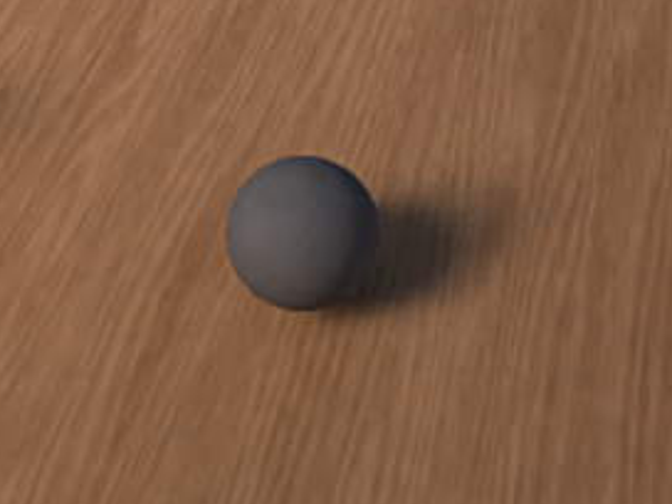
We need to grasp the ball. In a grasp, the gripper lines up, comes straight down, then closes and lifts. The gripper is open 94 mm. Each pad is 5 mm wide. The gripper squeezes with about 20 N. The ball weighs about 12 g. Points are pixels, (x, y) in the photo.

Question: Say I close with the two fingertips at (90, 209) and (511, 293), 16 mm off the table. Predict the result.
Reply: It's held firmly, and lifts cleanly.
